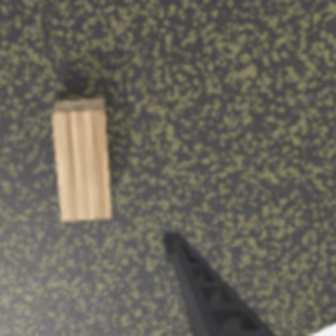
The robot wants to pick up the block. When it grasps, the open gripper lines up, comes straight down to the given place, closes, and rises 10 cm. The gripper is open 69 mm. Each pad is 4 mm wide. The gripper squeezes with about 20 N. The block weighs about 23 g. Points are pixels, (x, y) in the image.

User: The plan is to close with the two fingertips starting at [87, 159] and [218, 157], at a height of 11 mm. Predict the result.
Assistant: A finger hits the block on the way in.
